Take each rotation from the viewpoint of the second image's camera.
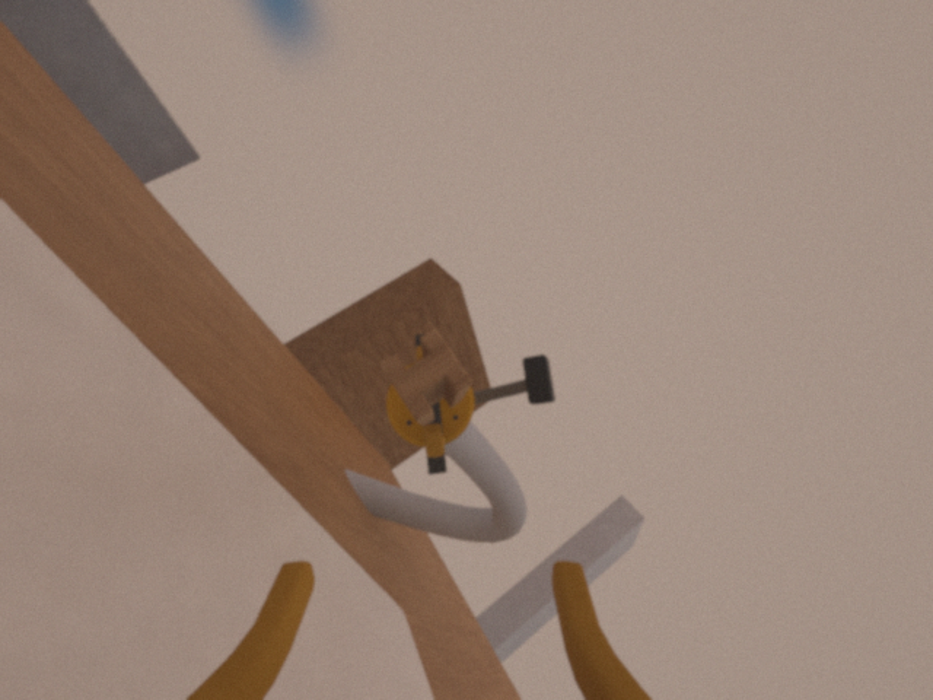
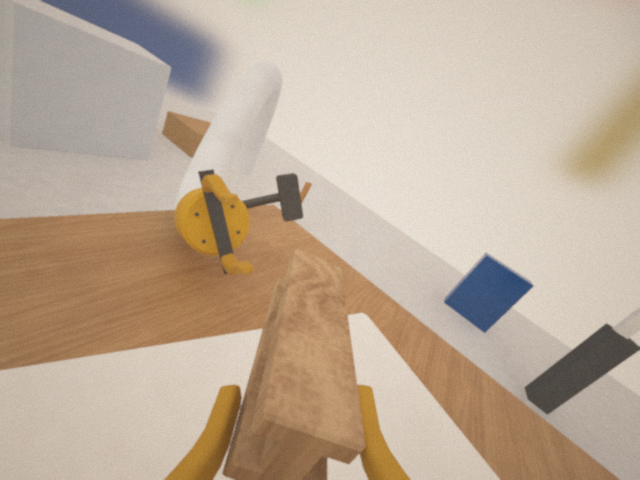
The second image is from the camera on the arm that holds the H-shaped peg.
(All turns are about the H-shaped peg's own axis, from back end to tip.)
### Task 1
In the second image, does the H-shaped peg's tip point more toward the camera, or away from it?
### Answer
away

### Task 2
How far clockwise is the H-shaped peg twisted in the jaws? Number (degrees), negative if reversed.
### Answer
28
